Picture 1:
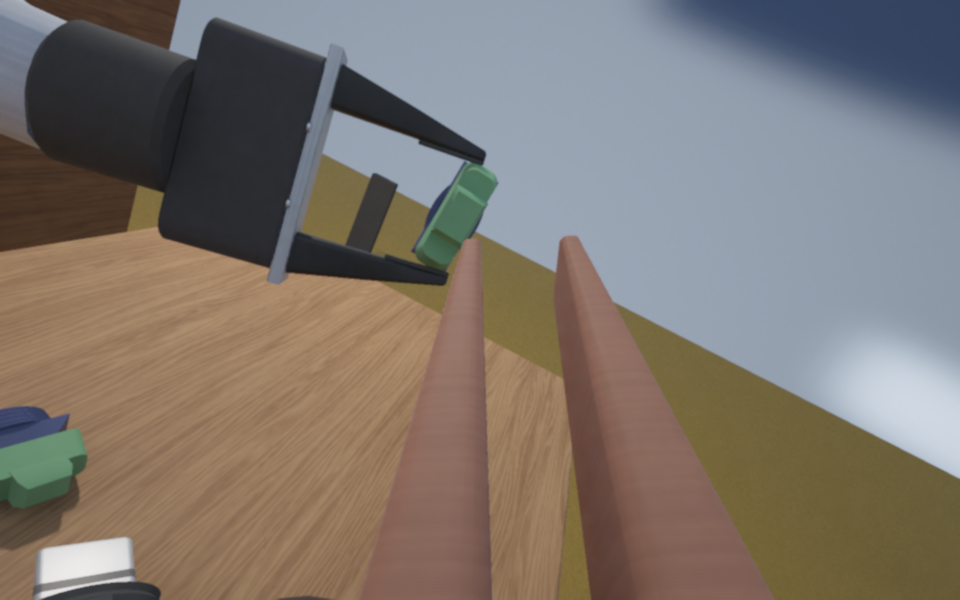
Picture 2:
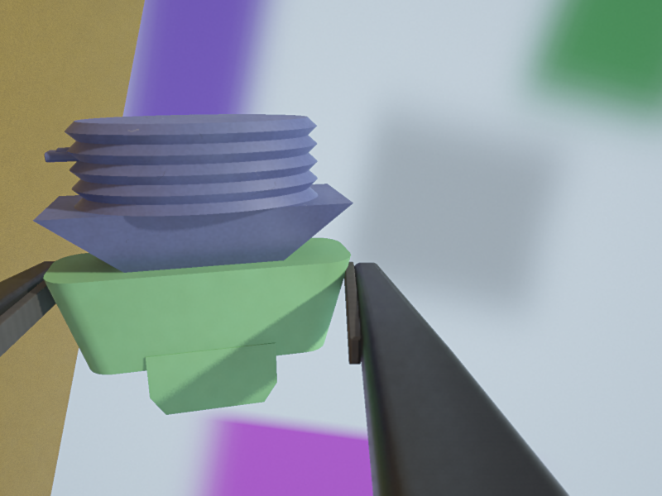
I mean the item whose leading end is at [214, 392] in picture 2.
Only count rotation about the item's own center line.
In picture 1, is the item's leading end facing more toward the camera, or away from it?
Toward

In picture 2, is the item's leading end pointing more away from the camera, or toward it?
Away

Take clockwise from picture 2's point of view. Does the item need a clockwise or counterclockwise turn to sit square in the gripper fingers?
Clockwise
